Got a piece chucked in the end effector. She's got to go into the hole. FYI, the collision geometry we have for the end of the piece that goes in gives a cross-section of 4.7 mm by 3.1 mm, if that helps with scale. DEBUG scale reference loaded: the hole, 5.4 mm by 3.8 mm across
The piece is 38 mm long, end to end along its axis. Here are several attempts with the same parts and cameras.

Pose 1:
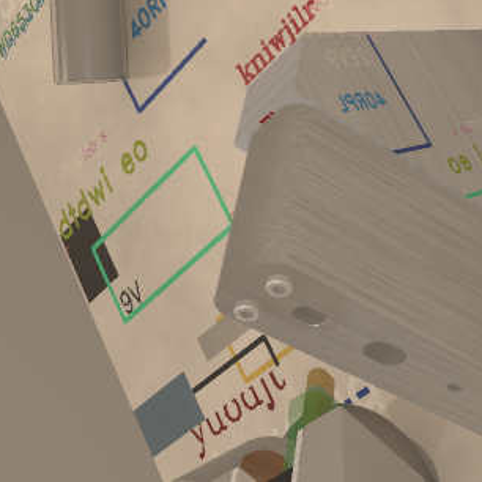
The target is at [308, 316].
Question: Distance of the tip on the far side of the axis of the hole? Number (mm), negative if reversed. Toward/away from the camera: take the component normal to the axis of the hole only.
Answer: 4.7

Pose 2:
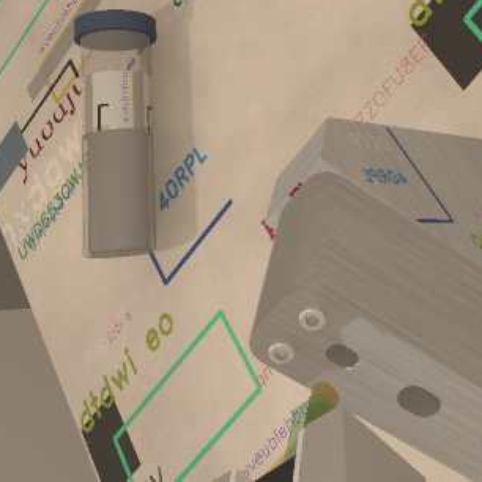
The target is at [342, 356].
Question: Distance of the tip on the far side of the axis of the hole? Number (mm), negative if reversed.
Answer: 3.0

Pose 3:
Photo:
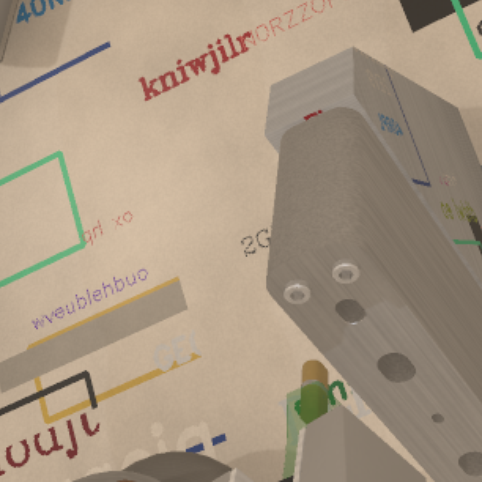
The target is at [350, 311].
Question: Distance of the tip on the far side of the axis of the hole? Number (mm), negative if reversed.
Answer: 5.6

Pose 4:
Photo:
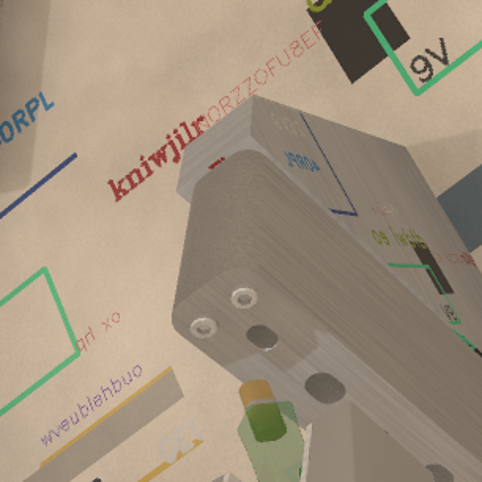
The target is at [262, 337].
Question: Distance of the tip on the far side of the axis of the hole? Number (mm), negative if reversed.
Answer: 1.1

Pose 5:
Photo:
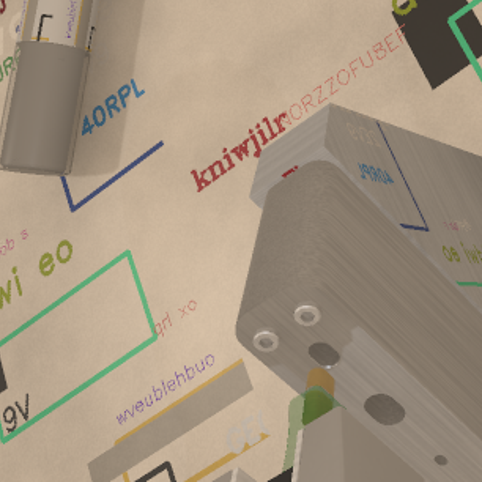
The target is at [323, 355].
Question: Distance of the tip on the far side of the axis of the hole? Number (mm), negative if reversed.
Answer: 0.0

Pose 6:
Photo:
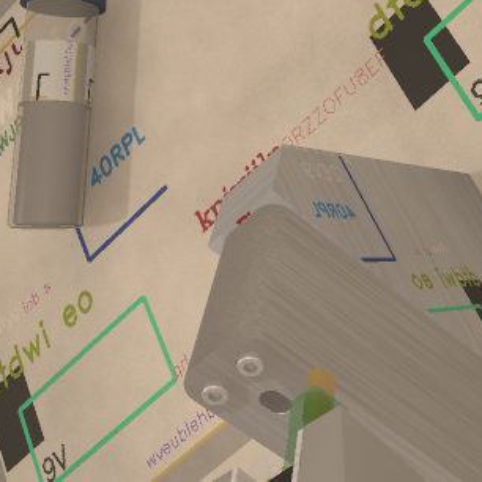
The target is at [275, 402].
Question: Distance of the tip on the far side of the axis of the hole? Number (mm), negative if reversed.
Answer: -8.4

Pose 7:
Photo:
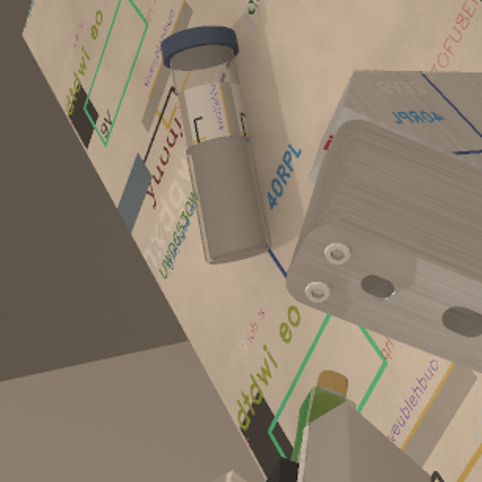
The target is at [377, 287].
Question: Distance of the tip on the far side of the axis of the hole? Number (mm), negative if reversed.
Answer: 9.9

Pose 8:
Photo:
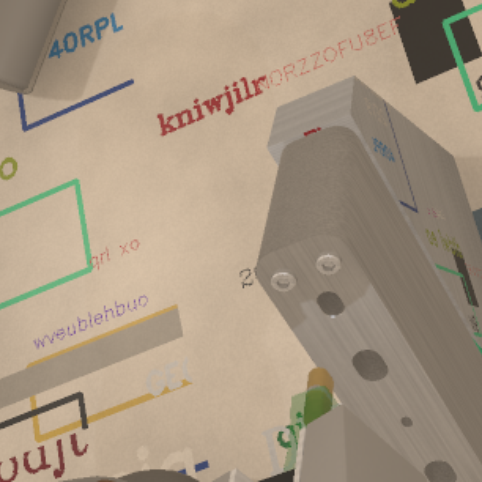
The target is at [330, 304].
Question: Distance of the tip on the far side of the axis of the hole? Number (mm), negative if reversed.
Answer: 0.2
